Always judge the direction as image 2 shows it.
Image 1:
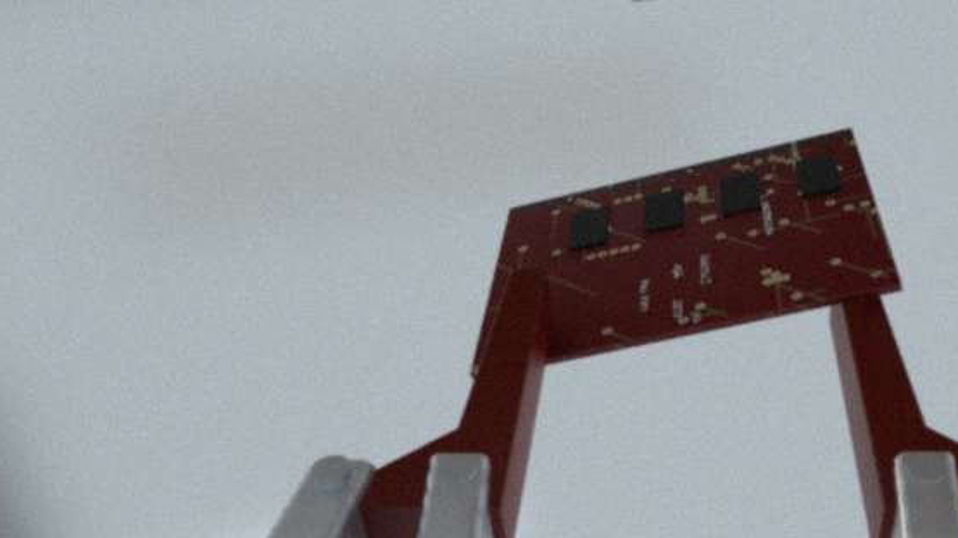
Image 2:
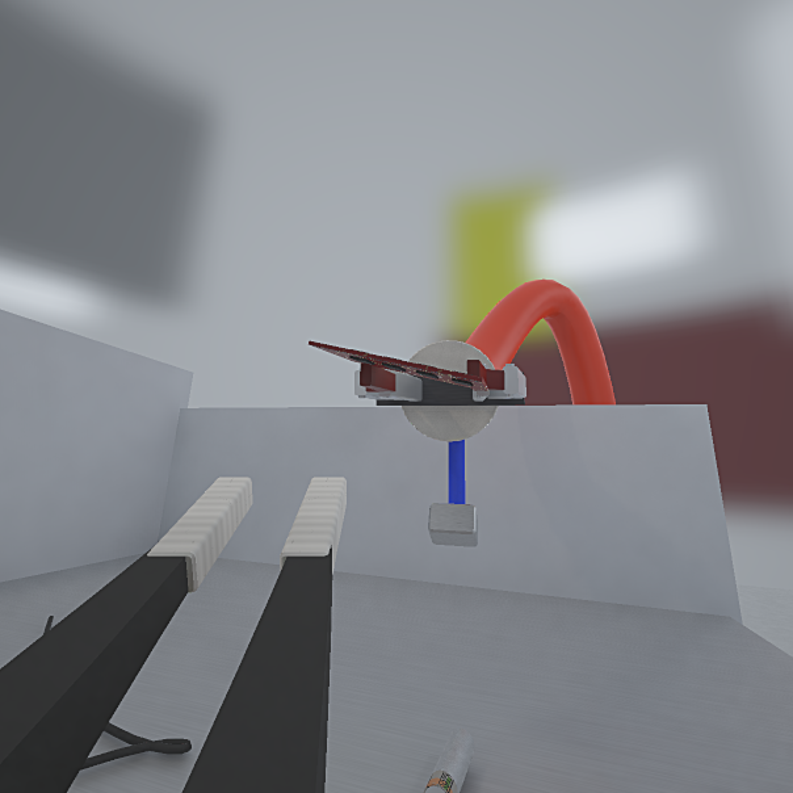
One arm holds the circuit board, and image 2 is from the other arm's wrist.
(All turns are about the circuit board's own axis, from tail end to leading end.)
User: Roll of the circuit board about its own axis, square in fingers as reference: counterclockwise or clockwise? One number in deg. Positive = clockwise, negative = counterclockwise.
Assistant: 14
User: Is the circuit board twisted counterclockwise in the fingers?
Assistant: no
